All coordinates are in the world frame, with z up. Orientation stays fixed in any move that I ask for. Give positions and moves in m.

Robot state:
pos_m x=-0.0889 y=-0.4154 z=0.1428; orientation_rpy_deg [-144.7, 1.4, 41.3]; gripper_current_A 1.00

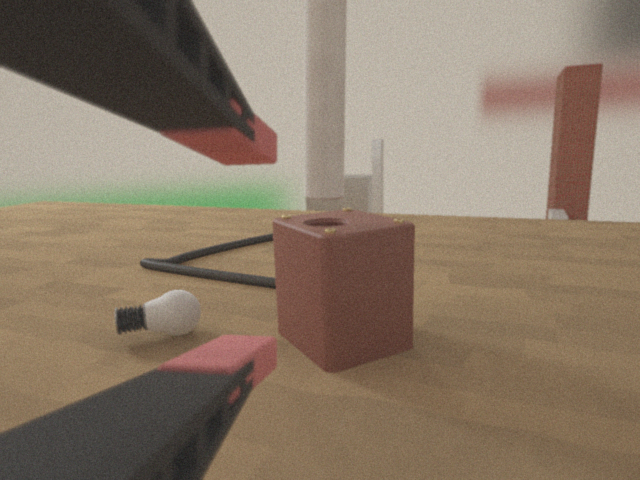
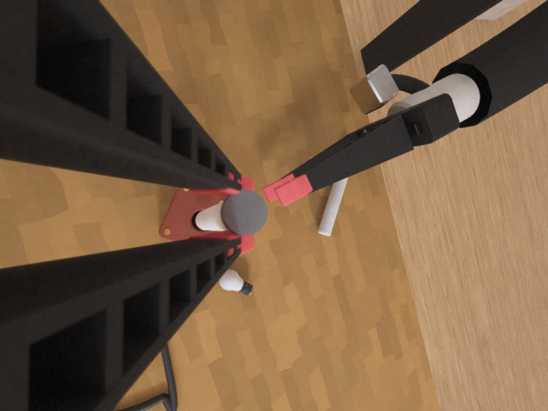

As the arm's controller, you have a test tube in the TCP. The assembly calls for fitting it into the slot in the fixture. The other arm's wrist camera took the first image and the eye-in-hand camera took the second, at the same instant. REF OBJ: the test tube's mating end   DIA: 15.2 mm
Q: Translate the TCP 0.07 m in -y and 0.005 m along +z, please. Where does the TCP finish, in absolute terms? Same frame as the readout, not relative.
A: x=-0.0889 y=-0.4854 z=0.1478
